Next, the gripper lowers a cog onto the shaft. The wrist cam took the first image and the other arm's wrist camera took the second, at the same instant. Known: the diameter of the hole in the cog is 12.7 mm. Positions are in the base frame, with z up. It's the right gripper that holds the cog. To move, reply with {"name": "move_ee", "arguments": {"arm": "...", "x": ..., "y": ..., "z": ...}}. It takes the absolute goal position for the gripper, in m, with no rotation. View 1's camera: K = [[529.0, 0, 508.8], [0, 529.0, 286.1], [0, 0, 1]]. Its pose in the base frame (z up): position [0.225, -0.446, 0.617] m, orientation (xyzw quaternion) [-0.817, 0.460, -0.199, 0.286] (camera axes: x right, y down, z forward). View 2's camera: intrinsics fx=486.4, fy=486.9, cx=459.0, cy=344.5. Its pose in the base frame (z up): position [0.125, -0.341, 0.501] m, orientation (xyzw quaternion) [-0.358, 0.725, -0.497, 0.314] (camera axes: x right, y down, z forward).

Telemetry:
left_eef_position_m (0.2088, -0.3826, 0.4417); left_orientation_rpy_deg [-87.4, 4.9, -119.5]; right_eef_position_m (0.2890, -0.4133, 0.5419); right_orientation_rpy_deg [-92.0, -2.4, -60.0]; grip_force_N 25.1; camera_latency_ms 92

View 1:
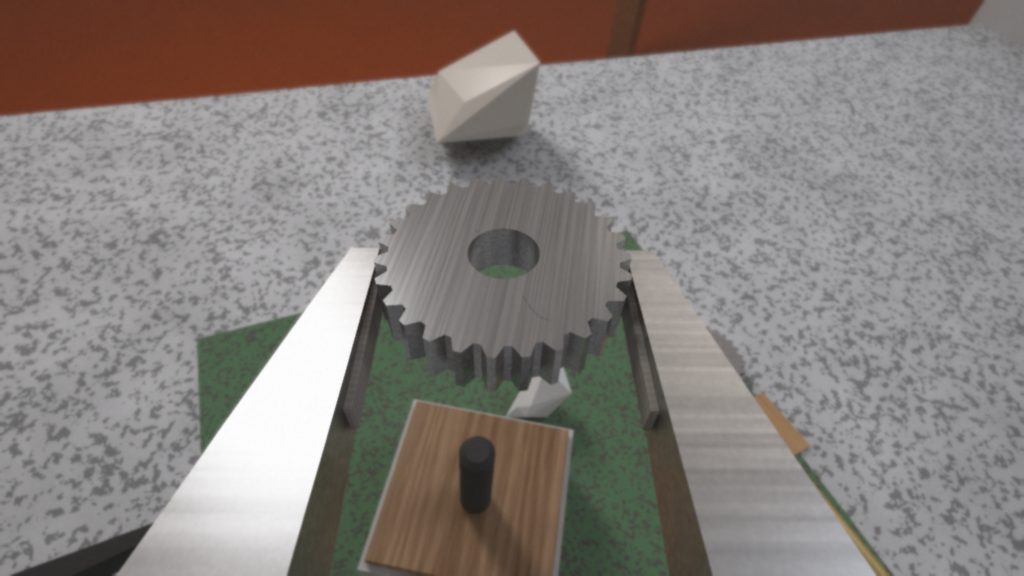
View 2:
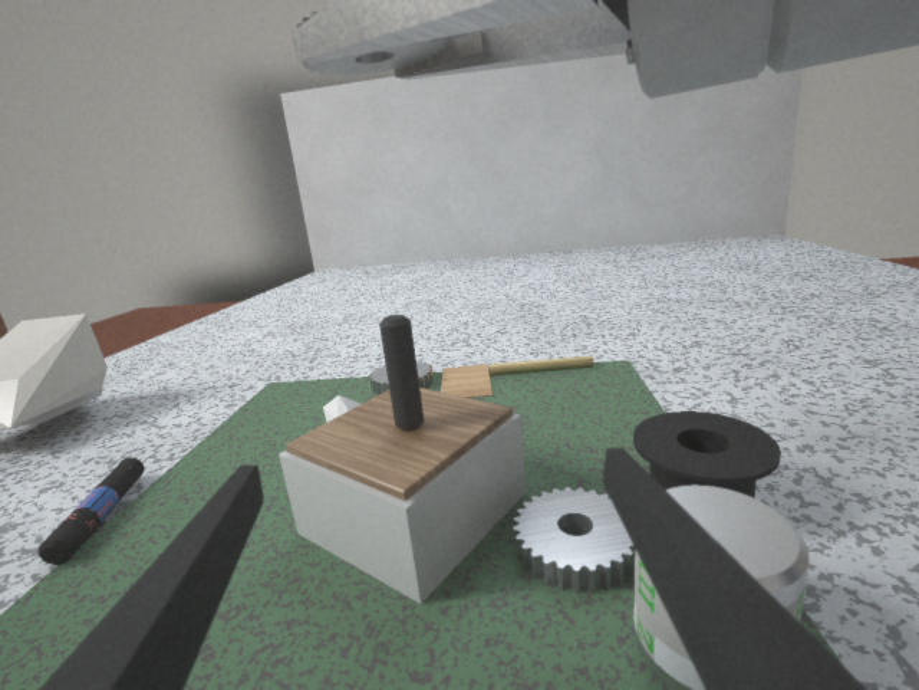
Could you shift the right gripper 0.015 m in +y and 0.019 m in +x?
{"name": "move_ee", "arguments": {"arm": "right", "x": 0.3080, "y": -0.3983, "z": 0.5419}}
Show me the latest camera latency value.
92 ms
